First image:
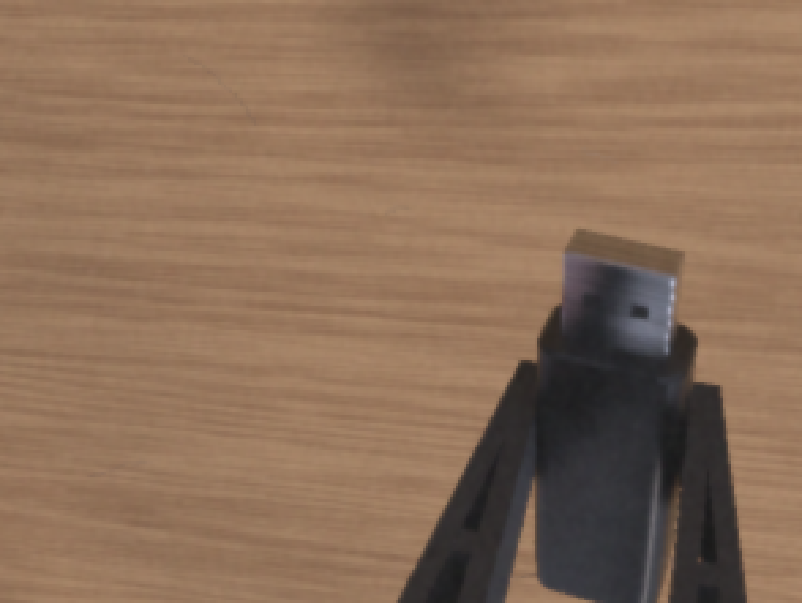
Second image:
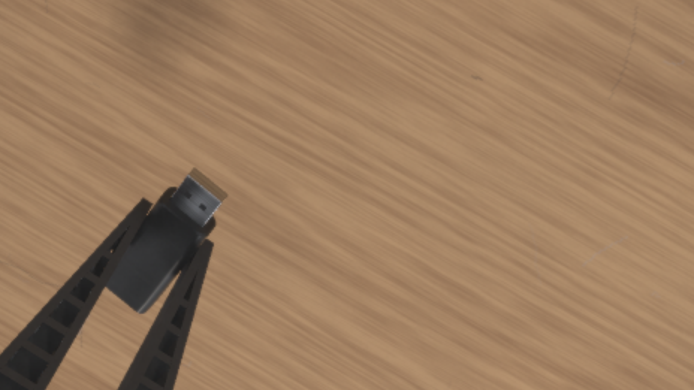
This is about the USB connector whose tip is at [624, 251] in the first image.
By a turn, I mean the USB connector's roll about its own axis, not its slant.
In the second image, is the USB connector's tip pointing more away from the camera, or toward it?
Toward

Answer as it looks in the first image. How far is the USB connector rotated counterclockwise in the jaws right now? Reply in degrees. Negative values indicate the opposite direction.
-9

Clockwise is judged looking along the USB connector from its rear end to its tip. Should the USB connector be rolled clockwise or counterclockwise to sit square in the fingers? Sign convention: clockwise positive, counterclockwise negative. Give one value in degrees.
+9
